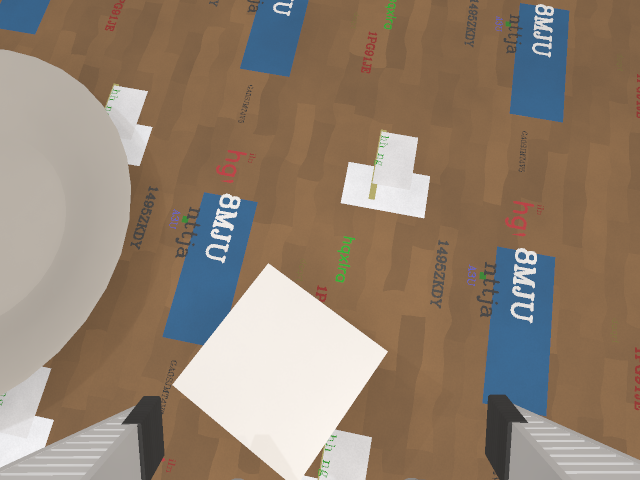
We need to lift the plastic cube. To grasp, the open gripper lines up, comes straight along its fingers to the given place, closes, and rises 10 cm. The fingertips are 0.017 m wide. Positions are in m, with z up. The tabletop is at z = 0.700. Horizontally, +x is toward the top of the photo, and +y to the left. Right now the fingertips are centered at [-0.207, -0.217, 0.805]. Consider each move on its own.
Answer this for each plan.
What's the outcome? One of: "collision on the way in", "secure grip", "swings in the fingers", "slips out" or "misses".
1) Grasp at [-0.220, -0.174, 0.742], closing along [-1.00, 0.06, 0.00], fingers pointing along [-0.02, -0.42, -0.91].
collision on the way in
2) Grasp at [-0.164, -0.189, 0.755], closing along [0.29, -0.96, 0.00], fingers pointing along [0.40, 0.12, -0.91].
slips out
